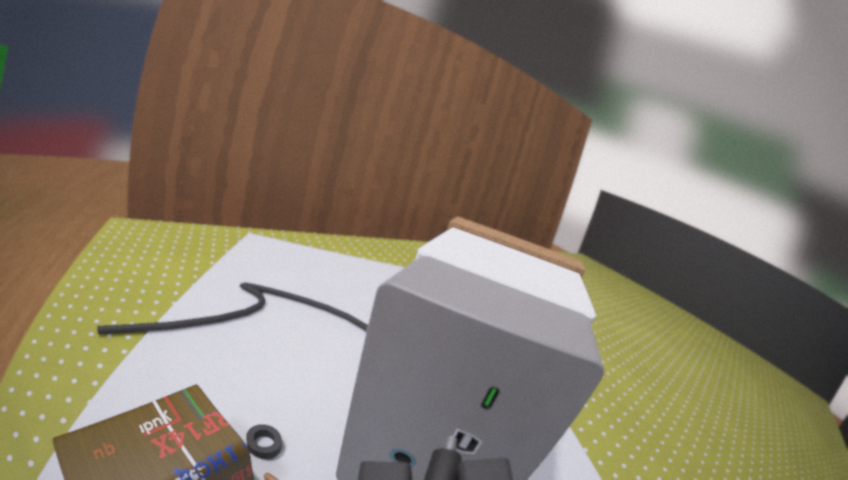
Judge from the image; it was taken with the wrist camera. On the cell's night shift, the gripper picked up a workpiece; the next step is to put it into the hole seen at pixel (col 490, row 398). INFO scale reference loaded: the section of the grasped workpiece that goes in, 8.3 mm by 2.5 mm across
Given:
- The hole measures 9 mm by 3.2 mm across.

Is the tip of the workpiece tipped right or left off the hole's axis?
Left
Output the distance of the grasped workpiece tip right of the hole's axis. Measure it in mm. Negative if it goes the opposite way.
-6.1
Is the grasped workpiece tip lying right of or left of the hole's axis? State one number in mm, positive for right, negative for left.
-6.1
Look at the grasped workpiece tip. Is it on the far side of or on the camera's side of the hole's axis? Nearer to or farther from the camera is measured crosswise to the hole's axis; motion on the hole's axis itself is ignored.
Far side
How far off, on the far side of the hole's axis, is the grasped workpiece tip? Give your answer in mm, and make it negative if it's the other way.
14.2
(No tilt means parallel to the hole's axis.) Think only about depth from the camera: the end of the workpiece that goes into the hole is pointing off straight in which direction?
Toward the camera
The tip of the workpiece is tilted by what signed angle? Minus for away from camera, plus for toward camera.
+4°
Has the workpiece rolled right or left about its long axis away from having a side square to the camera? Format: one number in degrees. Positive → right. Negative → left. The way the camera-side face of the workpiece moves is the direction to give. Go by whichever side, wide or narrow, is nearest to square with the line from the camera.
-8
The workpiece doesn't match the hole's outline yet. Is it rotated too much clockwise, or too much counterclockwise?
It's rotated too much counterclockwise.
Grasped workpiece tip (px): [452, 444]
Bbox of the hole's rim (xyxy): [480, 386, 499, 409]
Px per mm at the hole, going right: 3.5
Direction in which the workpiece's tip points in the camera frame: [0.24, -0.28, 0.93]
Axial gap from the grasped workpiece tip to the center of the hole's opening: 8.0 mm
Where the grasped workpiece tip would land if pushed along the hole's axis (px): [458, 426]
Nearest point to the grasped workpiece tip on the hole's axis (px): [485, 416]
